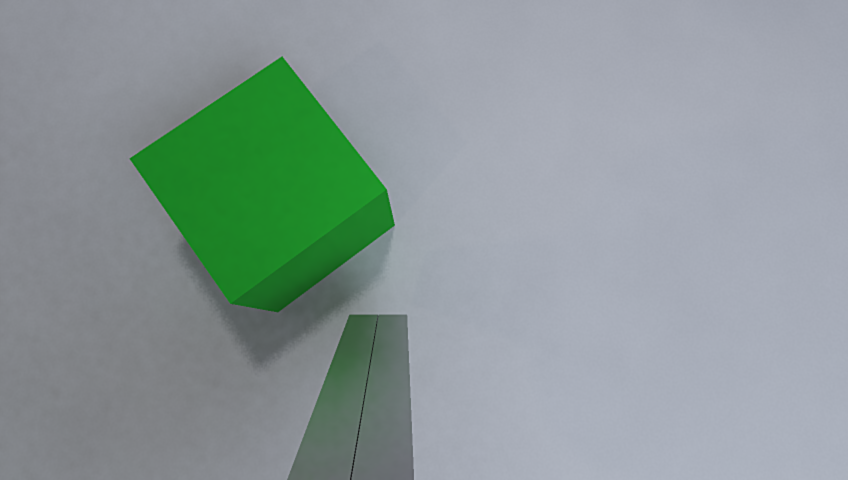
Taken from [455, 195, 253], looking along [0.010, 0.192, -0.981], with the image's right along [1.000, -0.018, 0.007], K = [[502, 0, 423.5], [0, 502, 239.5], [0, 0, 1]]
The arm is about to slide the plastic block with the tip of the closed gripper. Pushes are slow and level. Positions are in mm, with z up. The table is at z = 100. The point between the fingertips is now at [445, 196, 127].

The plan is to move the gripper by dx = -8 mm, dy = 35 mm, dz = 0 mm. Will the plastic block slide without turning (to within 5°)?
No

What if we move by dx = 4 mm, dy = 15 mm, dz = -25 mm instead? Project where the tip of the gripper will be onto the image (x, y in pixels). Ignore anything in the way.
[400, 283]
